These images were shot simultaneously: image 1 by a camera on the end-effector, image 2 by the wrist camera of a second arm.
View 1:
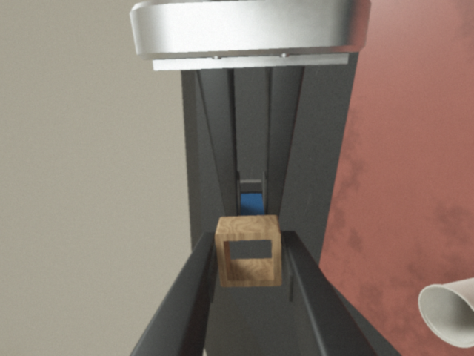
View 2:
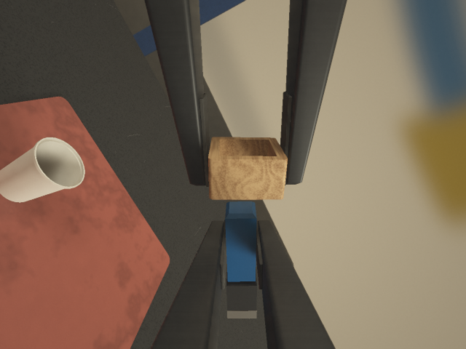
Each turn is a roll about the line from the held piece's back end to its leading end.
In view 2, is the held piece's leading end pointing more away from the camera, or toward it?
away
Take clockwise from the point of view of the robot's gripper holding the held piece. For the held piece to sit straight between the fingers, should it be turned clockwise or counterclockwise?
clockwise
